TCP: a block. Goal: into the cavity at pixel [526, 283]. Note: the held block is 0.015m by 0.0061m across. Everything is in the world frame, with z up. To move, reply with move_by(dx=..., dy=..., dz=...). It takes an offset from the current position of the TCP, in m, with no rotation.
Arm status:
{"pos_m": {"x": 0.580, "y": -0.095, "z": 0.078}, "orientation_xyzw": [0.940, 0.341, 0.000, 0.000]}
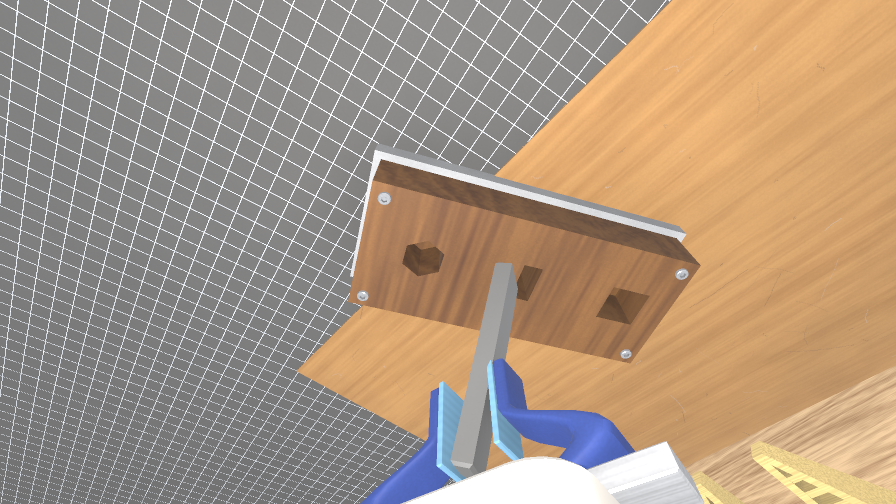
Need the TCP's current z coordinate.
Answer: 0.078
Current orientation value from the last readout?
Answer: [0.940, 0.341, 0.000, 0.000]
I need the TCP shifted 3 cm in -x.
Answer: move_by(dx=-0.030, dy=0.000, dz=0.000)
